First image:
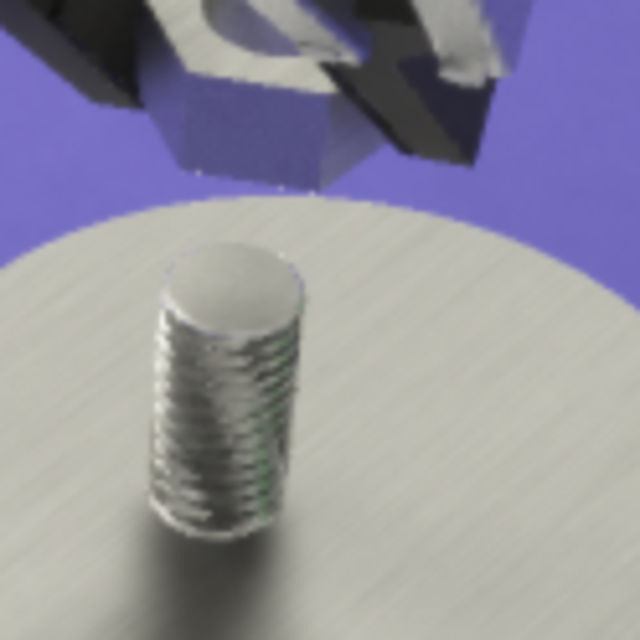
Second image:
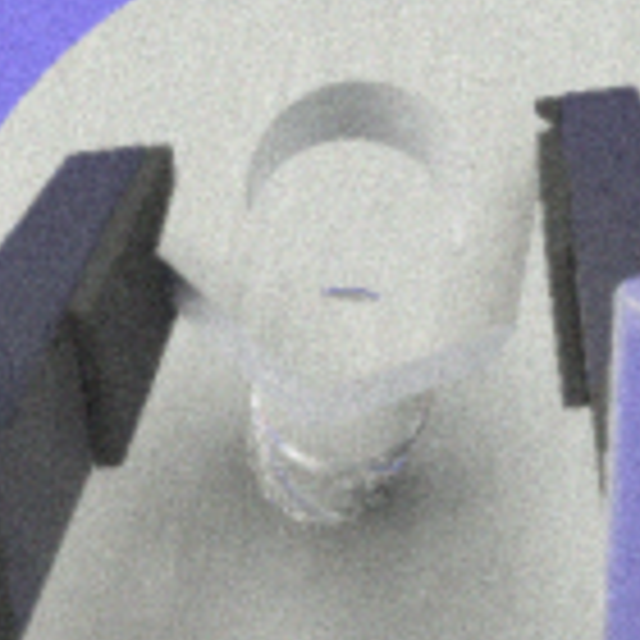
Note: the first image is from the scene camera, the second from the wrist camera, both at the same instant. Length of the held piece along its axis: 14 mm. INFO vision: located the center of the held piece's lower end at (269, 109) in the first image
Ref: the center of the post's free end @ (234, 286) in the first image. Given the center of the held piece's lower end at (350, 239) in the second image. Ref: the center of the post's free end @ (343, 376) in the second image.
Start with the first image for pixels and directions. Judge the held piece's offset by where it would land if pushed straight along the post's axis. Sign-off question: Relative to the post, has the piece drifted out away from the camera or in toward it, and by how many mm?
Out away from the camera, 6 mm

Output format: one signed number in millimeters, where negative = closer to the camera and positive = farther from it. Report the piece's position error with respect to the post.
6
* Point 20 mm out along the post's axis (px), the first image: (246, 144)
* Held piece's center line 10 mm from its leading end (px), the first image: (276, 35)
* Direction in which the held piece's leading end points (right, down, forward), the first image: [-0.08, 0.76, 0.64]
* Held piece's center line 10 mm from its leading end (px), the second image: (358, 202)
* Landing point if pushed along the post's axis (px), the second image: (337, 302)
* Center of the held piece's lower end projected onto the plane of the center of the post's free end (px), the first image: (256, 251)

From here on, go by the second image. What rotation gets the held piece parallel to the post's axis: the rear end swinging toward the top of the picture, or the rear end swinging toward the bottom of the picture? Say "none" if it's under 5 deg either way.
none

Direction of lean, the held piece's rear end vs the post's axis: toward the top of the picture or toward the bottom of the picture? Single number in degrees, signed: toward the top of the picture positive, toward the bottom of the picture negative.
+0.5

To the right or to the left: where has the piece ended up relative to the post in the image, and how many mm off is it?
To the left, 1 mm

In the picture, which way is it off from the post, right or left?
left
